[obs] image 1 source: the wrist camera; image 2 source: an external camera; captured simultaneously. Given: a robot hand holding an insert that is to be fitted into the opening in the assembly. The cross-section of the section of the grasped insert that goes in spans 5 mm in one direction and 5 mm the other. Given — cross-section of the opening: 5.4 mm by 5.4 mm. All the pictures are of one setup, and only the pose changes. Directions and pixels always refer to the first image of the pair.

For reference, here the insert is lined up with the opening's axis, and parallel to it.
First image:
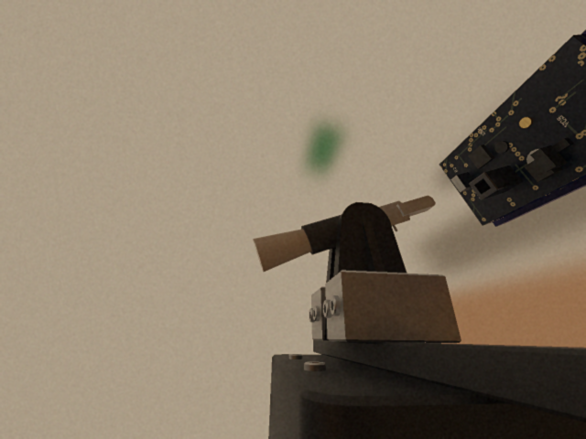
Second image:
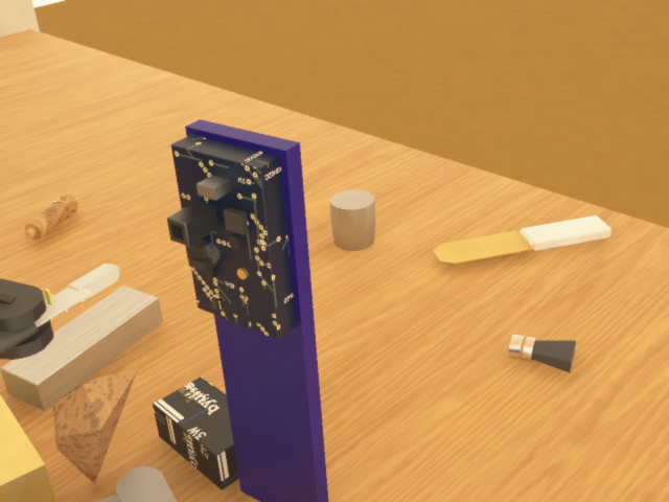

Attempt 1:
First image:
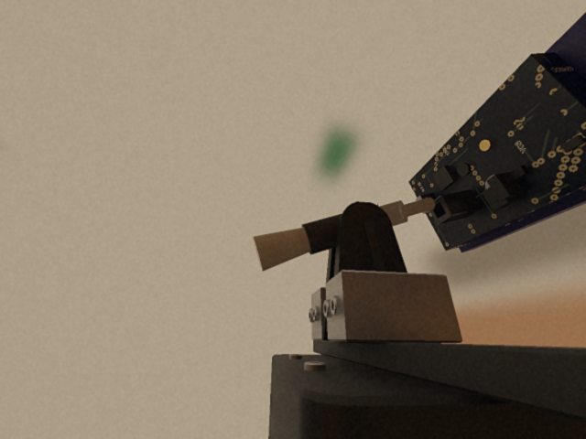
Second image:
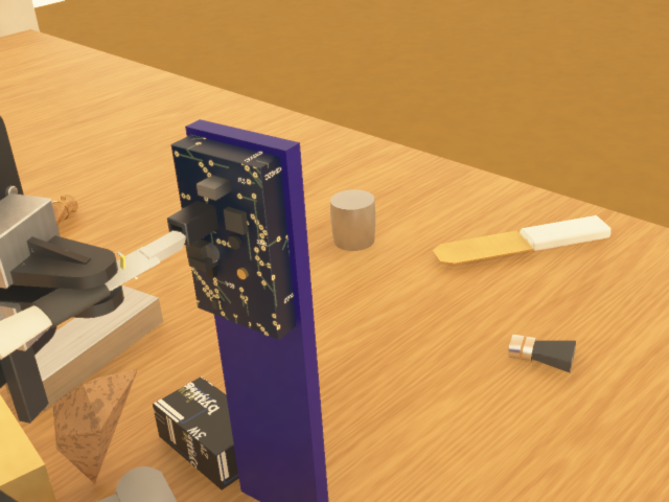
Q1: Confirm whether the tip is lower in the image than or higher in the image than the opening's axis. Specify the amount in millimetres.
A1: higher, 3.7 mm

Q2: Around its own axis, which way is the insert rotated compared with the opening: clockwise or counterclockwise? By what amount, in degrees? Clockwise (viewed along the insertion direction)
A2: clockwise, 19°

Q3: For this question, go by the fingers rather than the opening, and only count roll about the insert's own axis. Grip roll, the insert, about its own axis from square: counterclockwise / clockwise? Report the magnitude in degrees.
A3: clockwise, 19°

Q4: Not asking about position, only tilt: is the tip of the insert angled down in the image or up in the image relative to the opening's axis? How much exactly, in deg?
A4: up, 4°

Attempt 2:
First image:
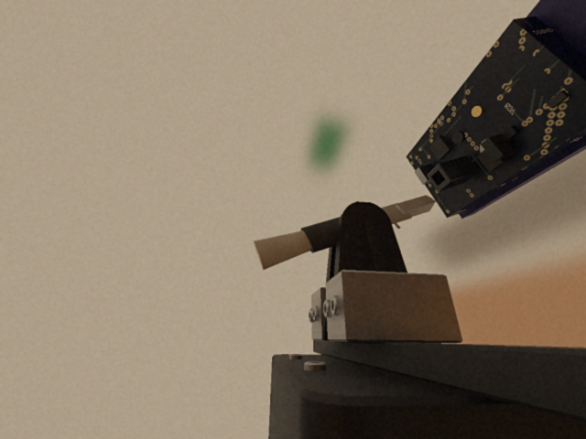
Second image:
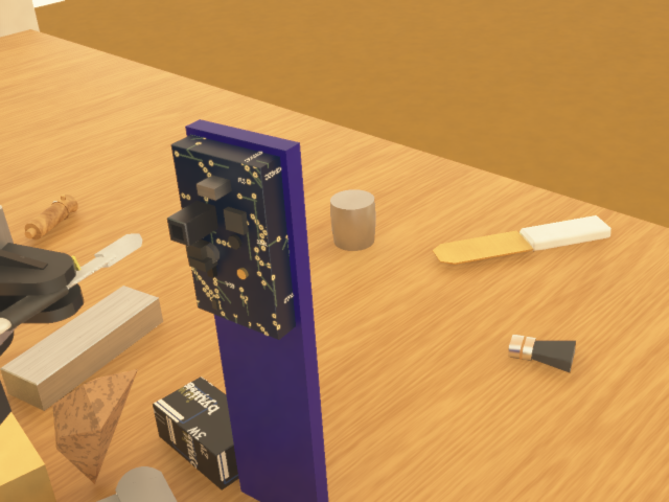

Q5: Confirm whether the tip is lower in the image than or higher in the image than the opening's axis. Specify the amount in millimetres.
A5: lower, 8.9 mm

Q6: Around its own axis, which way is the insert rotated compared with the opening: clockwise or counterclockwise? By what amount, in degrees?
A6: counterclockwise, 19°

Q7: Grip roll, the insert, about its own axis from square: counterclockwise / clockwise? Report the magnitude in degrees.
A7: counterclockwise, 19°

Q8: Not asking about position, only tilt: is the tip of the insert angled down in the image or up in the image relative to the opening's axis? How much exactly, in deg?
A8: down, 1°

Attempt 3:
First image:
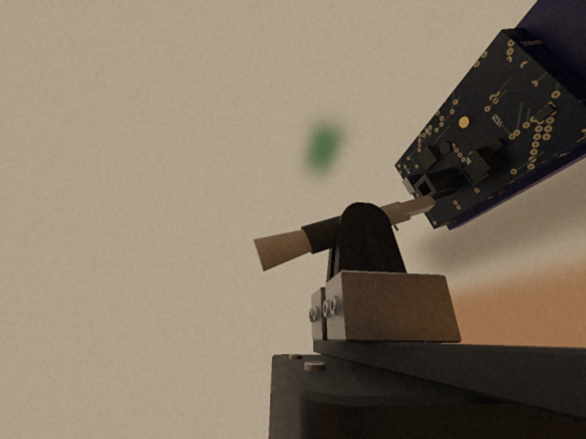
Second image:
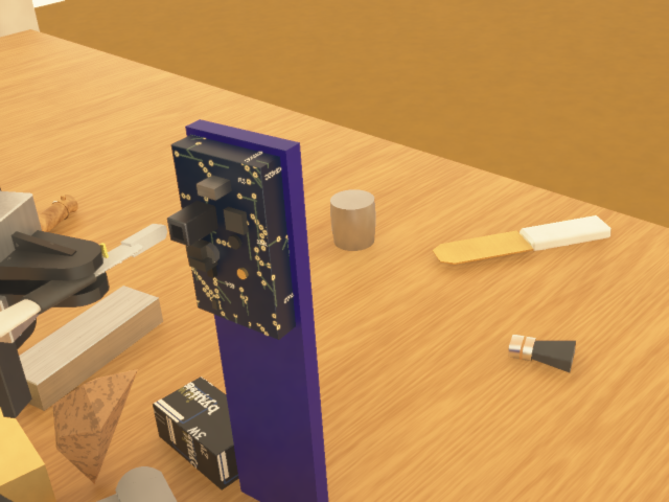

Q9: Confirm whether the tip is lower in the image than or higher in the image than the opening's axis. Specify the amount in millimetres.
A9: lower, 6.1 mm

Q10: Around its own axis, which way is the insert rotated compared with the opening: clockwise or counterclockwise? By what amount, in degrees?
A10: counterclockwise, 6°

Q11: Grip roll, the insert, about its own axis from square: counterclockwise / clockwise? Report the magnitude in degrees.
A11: counterclockwise, 6°

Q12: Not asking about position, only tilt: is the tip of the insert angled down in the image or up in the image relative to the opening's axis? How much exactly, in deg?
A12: 0°
